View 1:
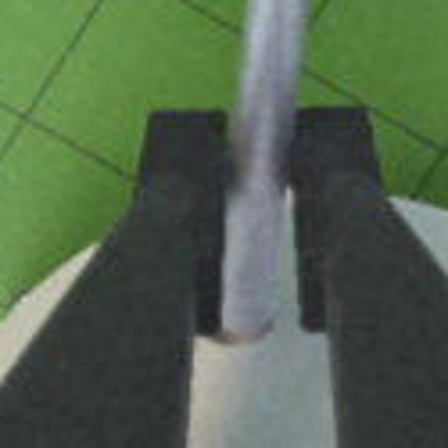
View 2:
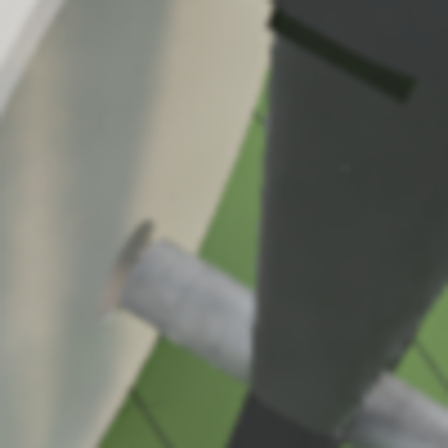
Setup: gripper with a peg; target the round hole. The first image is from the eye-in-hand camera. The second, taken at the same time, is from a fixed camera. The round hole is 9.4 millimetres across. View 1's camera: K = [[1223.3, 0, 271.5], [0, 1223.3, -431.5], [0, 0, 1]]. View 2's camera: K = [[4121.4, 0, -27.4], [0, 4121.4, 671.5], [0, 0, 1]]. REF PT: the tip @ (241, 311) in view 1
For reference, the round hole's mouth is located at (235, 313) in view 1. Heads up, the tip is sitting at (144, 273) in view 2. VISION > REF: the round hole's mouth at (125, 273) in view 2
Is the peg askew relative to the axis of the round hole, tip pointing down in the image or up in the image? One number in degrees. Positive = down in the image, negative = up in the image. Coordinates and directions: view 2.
-6.0
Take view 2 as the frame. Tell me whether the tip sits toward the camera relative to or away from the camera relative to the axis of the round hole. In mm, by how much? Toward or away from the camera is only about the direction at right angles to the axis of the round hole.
Toward, 2.2 mm
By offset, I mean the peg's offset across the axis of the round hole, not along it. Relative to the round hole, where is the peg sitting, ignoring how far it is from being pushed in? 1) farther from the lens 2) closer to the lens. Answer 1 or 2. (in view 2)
2
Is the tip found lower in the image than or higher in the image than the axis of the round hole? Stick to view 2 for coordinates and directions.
Higher
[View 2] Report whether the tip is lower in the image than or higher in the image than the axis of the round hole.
Higher
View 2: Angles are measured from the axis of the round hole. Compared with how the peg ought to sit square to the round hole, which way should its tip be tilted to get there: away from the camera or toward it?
Toward it
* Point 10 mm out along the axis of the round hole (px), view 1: (234, 236)
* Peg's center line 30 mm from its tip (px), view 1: (269, 72)
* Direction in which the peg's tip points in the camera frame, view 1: [-0.11, 0.99, 0.12]
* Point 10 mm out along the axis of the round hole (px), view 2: (228, 321)
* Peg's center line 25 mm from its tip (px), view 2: (387, 421)
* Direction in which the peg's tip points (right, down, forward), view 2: [-0.81, -0.52, 0.28]
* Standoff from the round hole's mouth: 2.0 mm
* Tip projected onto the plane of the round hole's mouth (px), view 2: (123, 263)
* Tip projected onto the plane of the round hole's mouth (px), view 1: (241, 327)
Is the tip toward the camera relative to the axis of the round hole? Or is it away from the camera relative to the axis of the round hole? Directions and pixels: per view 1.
Toward
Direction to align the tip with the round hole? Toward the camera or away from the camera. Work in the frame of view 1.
Away
